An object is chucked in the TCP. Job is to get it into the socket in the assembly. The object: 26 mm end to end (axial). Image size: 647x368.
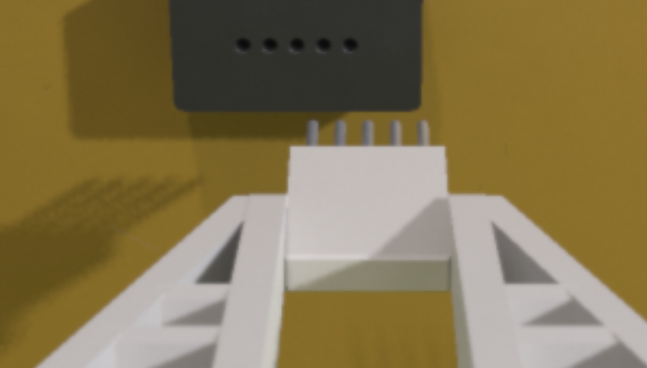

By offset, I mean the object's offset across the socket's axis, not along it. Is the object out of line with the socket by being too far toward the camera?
No
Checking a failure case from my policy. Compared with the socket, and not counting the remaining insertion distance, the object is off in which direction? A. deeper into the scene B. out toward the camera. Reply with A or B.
A
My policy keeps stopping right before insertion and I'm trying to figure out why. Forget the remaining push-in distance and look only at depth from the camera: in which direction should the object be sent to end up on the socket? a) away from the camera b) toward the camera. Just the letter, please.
b
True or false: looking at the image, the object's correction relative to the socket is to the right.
False
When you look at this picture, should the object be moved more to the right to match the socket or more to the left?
left
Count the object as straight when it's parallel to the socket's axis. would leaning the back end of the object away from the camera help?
no
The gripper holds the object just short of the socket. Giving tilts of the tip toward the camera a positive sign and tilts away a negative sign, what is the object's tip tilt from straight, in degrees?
+3°
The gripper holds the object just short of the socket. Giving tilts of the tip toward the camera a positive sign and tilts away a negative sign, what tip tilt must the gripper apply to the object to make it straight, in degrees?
-3°
